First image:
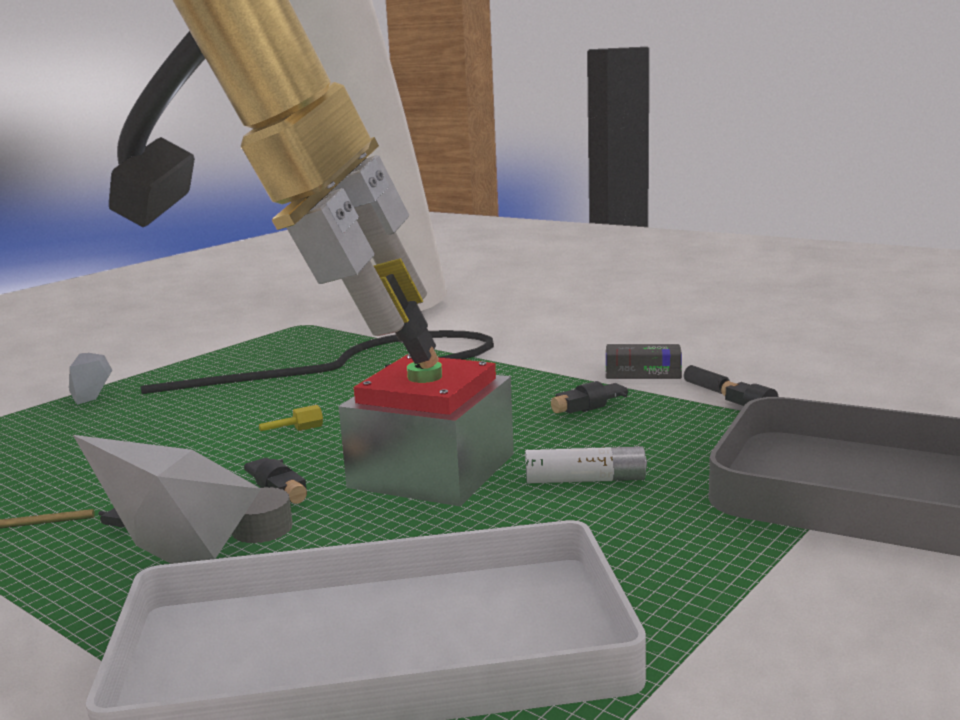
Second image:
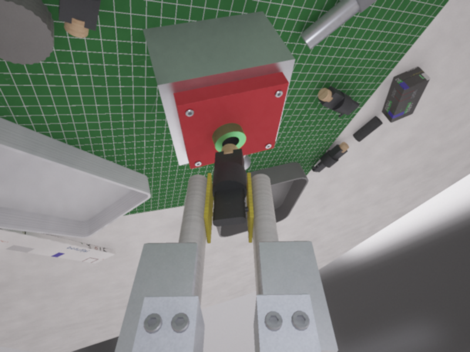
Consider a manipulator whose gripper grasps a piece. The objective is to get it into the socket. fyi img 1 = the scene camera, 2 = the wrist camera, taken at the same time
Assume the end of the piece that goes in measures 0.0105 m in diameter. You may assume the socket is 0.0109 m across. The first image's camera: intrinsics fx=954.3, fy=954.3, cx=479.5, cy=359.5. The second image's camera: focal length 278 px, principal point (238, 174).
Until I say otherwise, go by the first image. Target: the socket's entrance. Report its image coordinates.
(424, 365)
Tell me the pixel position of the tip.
(430, 363)
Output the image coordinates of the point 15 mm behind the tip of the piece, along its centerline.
(418, 341)
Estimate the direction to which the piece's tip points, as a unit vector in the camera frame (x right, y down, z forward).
[0.41, 0.81, 0.42]
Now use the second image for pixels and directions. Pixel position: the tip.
(230, 150)
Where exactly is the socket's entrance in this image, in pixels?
(230, 142)
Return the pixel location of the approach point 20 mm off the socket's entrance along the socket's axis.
(241, 169)
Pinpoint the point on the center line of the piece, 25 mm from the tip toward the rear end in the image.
(229, 178)
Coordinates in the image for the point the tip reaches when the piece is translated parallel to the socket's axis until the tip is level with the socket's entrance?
(228, 147)
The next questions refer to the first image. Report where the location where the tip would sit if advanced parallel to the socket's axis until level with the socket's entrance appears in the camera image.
(430, 367)
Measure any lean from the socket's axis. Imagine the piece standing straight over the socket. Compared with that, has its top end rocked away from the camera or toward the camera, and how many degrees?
Toward the camera, 8 degrees.
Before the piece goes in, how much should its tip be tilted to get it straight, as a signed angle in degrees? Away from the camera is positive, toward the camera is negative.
-8°
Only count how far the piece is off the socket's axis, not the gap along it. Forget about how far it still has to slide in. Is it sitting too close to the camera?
Yes
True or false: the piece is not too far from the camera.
True
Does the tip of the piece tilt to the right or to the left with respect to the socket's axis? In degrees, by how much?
22° right
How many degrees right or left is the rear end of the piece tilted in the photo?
22° left.
